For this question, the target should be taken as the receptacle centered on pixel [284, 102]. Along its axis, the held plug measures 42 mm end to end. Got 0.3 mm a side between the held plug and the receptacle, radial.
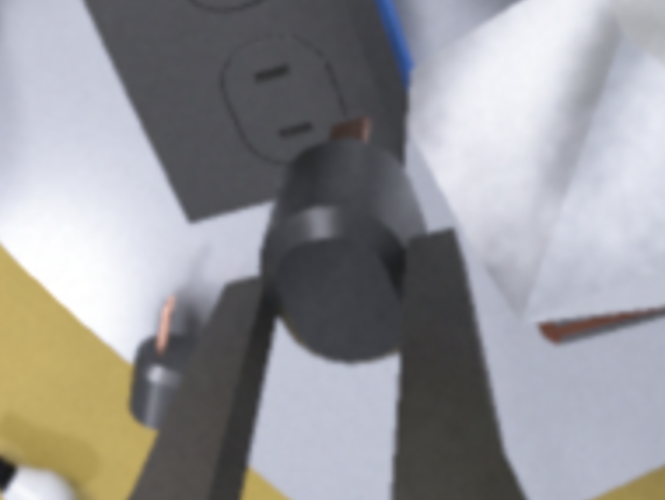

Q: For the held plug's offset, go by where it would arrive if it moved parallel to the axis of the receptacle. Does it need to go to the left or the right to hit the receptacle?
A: left
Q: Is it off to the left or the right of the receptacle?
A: right
